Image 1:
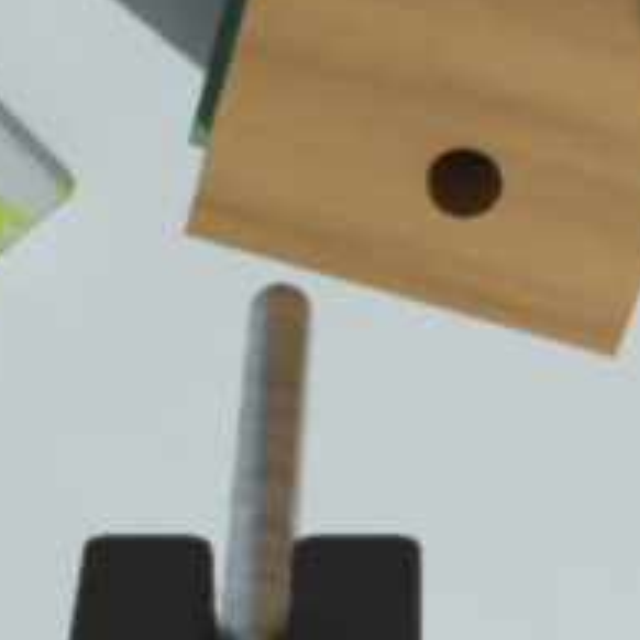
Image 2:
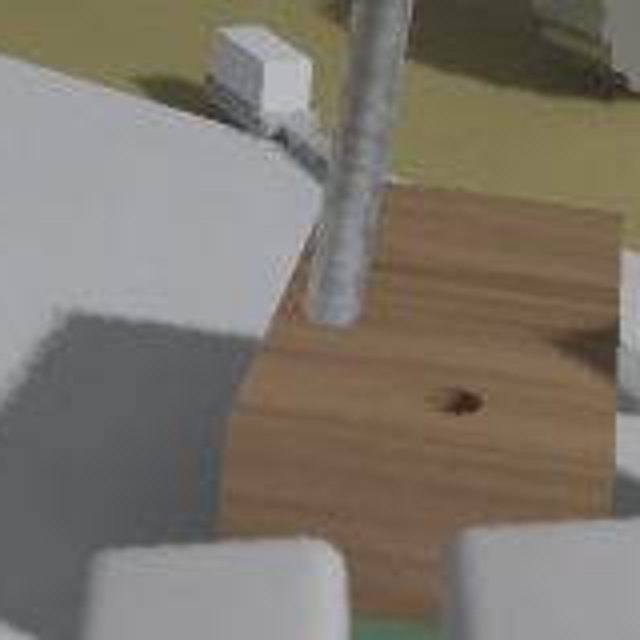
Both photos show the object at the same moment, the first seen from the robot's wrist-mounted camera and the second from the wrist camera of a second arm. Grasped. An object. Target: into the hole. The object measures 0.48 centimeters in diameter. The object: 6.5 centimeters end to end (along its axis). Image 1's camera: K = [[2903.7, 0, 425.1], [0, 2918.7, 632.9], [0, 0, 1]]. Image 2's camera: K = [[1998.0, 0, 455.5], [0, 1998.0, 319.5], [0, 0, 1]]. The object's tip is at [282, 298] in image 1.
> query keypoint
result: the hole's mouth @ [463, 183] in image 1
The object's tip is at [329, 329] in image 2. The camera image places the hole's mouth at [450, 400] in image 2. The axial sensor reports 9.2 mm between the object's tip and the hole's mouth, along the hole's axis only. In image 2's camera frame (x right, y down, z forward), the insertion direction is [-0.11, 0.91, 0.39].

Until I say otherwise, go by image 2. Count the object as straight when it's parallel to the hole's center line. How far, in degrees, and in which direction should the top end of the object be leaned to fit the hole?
3° to the left
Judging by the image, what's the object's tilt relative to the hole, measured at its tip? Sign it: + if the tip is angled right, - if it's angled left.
-3°
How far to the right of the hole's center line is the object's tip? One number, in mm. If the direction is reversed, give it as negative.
-11.5
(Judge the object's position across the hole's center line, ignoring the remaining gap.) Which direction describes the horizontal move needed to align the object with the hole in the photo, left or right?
Right
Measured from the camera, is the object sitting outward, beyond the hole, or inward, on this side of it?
Inward
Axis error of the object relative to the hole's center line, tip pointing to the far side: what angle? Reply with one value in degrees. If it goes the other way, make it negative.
1
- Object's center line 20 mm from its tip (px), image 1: [270, 451]
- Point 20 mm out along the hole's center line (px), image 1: [451, 313]
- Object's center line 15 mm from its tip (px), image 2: [355, 169]
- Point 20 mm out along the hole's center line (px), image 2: [476, 198]
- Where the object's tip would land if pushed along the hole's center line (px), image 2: [320, 424]
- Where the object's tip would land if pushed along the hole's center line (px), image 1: [293, 240]
